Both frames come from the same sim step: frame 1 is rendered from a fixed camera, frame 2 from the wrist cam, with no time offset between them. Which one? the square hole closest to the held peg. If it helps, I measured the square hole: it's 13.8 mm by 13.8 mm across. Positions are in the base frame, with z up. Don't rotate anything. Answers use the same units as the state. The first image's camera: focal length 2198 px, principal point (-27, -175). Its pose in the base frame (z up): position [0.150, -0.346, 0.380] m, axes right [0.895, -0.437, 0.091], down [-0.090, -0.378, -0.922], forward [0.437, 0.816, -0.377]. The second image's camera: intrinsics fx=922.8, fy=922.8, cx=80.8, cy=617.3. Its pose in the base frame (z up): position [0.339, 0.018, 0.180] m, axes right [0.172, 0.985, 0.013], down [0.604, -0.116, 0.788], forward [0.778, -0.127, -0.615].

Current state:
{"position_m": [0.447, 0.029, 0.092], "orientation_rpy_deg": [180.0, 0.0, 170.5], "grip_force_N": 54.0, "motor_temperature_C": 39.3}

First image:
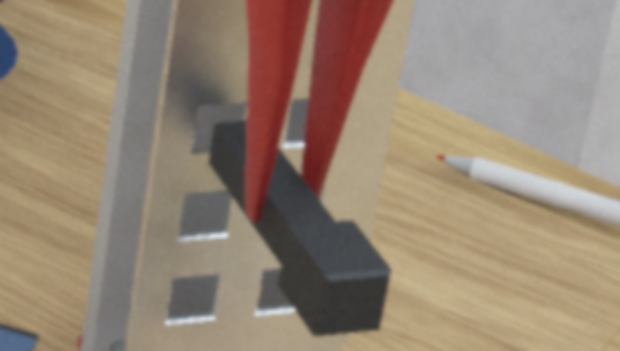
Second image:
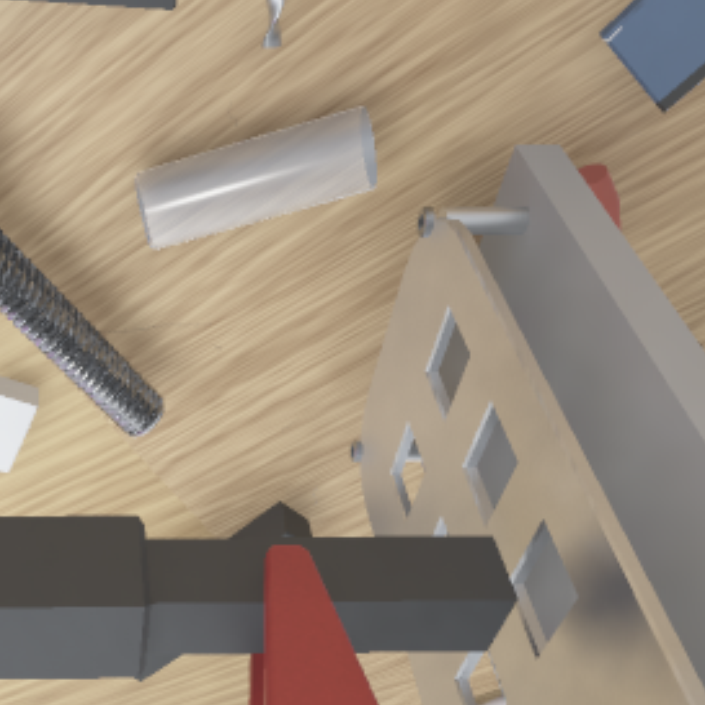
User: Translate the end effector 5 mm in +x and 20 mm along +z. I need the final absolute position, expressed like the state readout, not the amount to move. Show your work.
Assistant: Now at [0.447, 0.029, 0.092]
Move by [0.005, 0.000, 0.020]
x: 0.447 + 0.005 = 0.452
y: 0.029 + 0.000 = 0.029
z: 0.092 + 0.020 = 0.112
Answer: [0.452, 0.029, 0.112]
